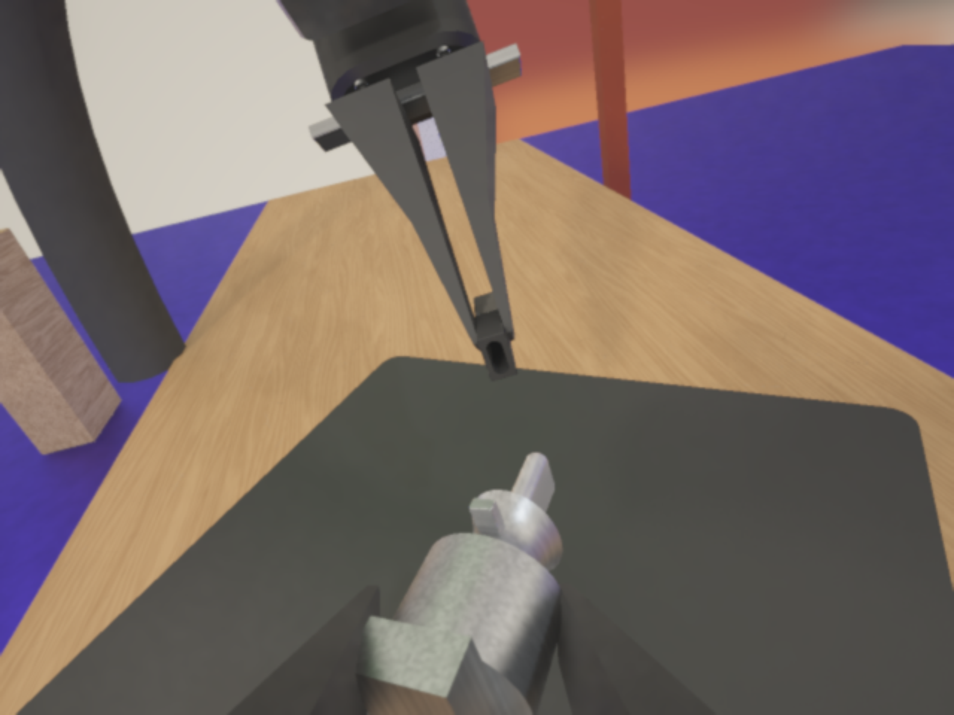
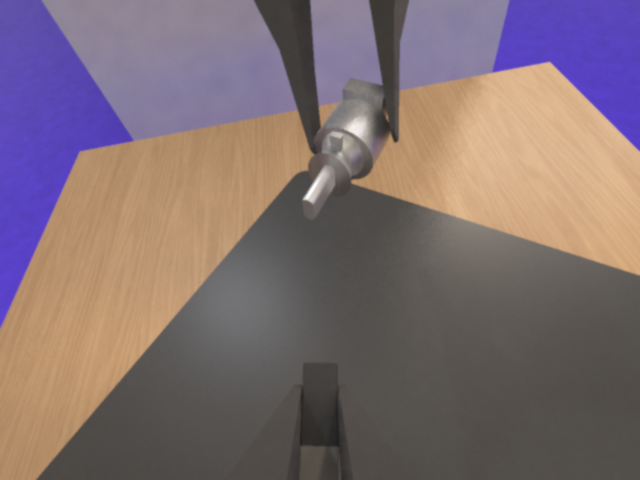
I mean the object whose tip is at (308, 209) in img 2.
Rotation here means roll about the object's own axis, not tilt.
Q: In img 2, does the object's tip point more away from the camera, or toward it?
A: Toward
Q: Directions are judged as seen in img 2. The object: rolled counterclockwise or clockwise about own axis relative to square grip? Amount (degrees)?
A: Clockwise, 18°
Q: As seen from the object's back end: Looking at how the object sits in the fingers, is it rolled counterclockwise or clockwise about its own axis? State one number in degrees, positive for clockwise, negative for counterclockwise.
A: -18
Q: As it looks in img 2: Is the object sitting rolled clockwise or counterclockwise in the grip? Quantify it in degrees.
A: Clockwise, 18°
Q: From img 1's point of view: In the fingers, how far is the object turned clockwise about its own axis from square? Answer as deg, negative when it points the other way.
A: -18
